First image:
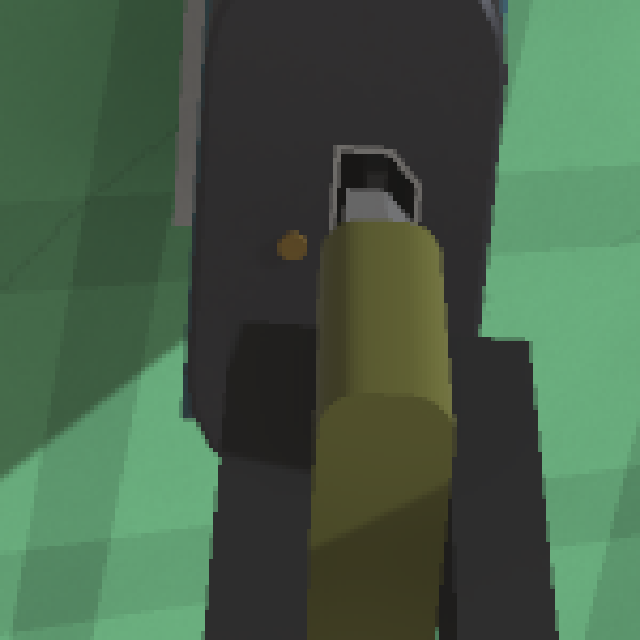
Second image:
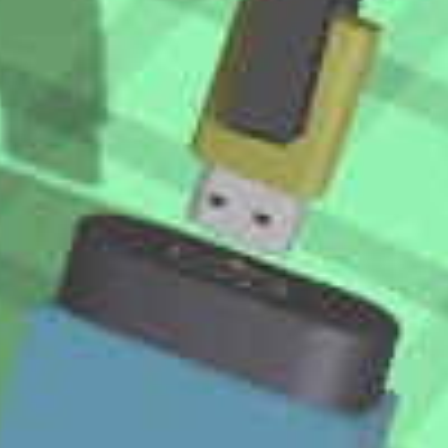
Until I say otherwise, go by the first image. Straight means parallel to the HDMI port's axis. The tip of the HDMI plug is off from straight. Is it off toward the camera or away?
away
